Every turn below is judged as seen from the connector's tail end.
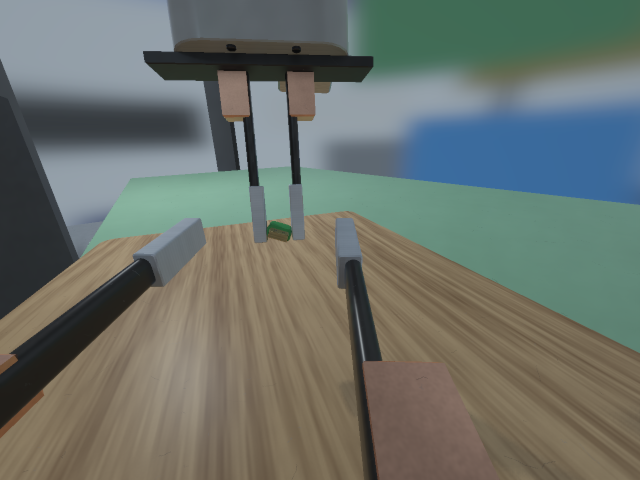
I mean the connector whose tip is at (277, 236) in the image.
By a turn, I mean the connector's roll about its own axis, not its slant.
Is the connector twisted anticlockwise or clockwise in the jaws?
anticlockwise
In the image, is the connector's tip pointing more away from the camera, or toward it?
toward
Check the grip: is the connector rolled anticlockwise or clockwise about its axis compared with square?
anticlockwise
